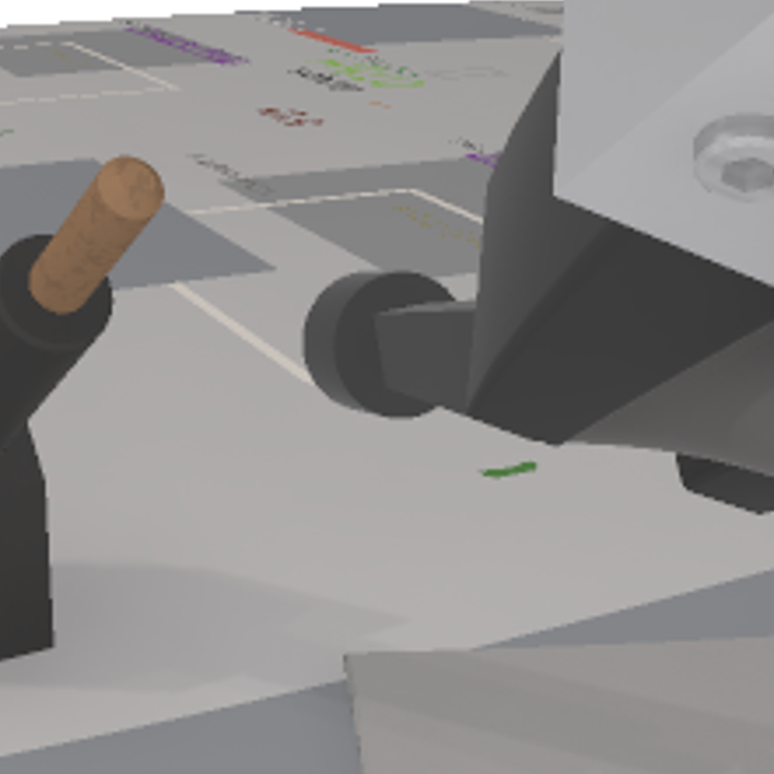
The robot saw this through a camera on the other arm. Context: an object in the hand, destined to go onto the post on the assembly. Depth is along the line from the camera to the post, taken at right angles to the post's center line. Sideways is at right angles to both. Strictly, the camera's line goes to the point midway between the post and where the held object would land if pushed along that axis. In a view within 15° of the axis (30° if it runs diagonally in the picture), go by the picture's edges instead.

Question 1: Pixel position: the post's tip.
(137, 180)
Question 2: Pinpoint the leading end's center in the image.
(367, 341)
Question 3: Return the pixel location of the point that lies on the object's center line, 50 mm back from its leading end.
(666, 377)
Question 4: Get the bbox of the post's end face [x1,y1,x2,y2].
[119, 163, 154, 197]
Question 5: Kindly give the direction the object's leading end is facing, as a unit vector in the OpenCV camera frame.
[-0.33, -0.04, 0.94]
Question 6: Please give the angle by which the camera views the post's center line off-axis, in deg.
35°
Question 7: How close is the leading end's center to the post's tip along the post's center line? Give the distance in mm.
3 mm
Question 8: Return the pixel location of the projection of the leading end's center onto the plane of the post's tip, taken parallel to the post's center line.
(353, 352)
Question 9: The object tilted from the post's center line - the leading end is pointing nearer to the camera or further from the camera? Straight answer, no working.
further
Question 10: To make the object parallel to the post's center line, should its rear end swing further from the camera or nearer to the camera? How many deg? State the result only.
further, 23°
